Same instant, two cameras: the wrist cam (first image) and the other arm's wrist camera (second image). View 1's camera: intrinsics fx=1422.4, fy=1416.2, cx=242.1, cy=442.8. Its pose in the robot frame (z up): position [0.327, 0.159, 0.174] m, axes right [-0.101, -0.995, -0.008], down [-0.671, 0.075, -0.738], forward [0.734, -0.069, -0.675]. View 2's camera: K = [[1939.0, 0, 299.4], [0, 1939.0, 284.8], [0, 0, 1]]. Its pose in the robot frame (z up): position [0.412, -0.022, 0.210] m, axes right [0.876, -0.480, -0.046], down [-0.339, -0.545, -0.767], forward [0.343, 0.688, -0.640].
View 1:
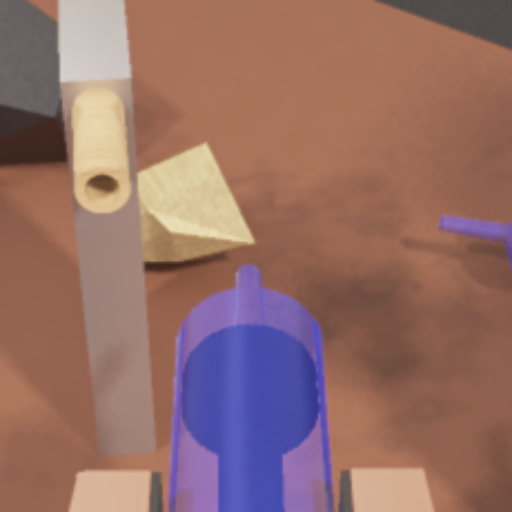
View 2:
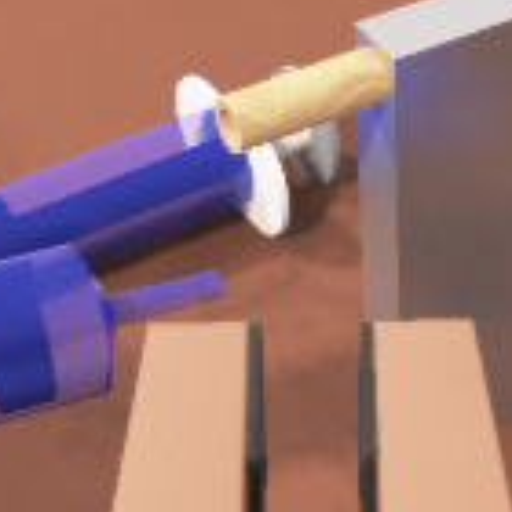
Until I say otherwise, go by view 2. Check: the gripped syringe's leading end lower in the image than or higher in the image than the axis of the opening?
Lower
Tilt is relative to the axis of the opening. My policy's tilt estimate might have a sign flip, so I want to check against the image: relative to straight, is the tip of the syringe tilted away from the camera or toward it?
The tip is tilted toward the camera.
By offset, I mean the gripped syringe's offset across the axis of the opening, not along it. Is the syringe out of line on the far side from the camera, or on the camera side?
On the camera side, 9.6 mm.
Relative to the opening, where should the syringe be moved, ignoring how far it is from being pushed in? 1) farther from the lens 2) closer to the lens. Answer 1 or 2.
1
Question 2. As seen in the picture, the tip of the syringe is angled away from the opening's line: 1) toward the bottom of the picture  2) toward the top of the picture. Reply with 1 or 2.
1
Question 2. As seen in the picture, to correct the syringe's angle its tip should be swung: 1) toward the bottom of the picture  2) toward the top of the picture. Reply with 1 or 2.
2
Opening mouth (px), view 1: (102, 189)
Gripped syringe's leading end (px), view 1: (248, 274)
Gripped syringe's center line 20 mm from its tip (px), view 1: (249, 363)
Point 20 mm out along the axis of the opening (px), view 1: (107, 275)
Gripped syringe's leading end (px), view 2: (219, 283)
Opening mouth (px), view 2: (228, 125)
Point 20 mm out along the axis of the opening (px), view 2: (83, 176)
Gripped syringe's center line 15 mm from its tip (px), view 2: (100, 315)
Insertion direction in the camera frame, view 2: [0.88, -0.34, 0.34]
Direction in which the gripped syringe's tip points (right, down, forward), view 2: [0.92, -0.25, 0.30]
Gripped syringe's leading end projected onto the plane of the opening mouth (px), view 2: (302, 252)
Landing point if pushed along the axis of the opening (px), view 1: (240, 227)
